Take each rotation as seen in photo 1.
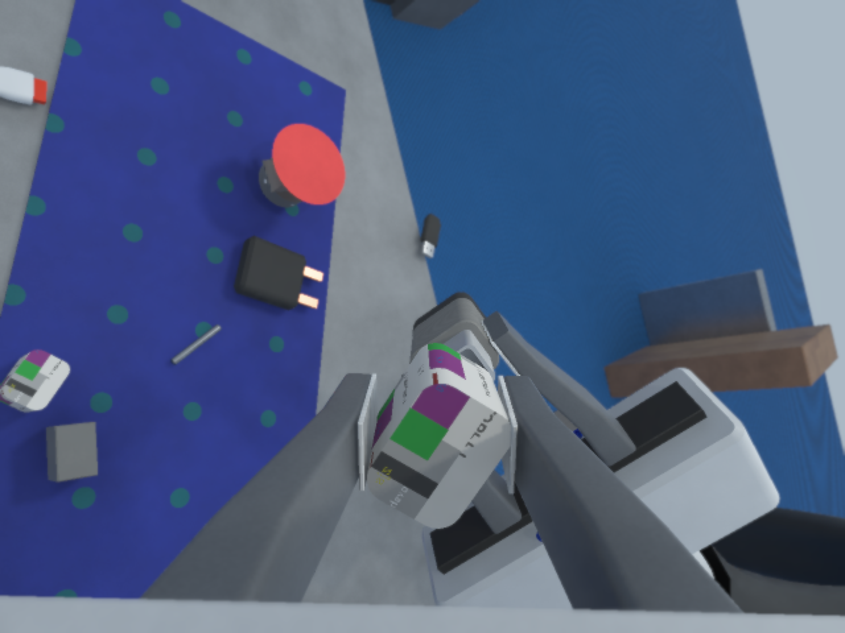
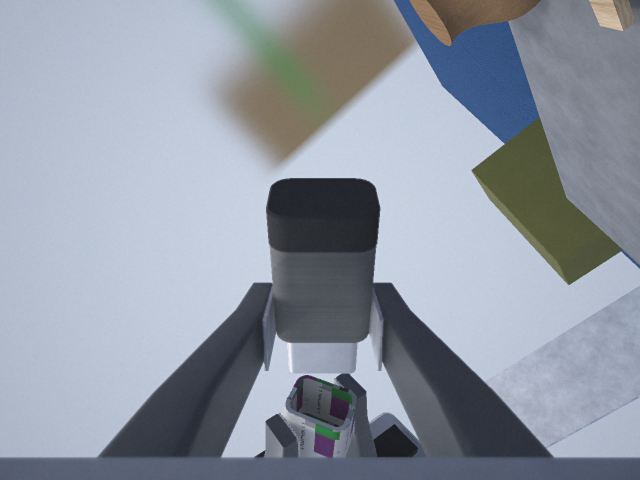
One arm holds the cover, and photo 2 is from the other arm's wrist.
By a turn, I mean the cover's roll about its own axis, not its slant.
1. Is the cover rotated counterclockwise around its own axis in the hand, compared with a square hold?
no
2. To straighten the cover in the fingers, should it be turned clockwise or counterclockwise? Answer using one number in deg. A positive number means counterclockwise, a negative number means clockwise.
+32
